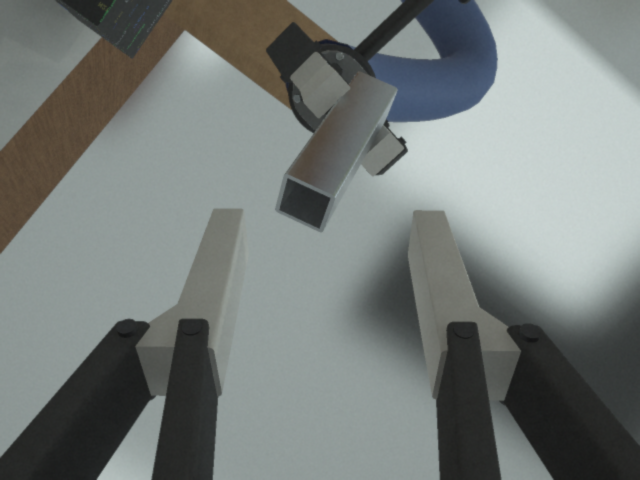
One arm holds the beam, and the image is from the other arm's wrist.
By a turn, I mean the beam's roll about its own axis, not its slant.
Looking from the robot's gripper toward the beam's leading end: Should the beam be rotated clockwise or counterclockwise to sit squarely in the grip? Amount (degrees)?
Counterclockwise, 28 degrees

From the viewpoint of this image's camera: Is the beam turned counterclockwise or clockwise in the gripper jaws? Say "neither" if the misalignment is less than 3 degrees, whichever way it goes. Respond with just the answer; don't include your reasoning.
Counterclockwise

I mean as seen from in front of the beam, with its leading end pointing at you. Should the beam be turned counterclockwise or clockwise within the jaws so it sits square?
Clockwise
